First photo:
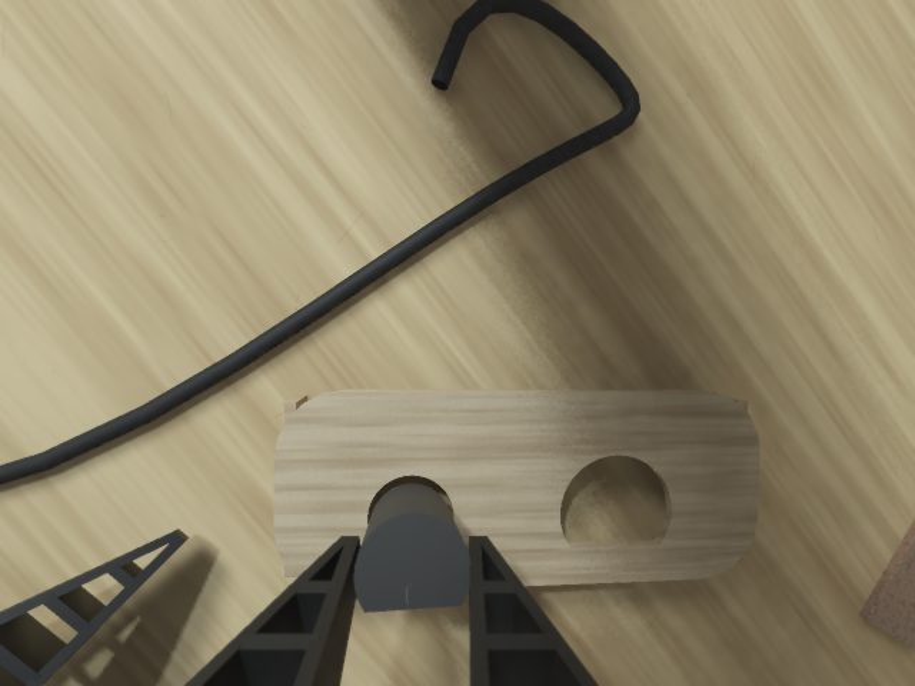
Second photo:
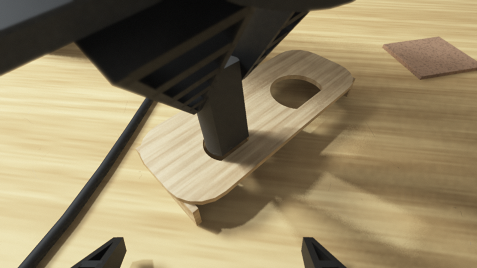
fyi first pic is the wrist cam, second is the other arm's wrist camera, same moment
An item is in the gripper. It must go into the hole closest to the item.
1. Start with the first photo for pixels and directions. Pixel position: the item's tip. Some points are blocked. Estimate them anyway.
(411, 525)

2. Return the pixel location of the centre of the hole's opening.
(411, 518)

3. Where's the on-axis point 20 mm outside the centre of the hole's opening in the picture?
(410, 551)

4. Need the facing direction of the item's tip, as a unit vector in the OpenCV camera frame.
[-0.12, 0.15, 0.98]

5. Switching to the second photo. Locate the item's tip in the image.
(227, 140)

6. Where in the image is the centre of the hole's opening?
(226, 142)

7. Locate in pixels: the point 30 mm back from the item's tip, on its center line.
(216, 88)

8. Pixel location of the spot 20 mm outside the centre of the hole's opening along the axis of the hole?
(224, 113)

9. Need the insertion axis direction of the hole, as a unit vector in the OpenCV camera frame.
[0.01, 0.67, 0.75]

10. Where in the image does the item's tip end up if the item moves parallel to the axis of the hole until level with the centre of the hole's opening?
(227, 143)

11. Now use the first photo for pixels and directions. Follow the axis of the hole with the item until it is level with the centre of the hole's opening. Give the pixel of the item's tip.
(411, 522)

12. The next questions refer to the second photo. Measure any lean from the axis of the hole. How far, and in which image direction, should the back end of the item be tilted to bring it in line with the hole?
6° to the right

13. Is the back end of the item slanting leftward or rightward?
It slants leftward.

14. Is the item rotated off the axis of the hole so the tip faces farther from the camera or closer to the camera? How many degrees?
Closer, 9°

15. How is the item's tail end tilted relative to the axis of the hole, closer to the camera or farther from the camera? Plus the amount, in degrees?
Farther, 9°

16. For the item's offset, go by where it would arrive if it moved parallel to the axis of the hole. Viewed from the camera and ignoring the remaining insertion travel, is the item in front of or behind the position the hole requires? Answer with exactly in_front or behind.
in_front
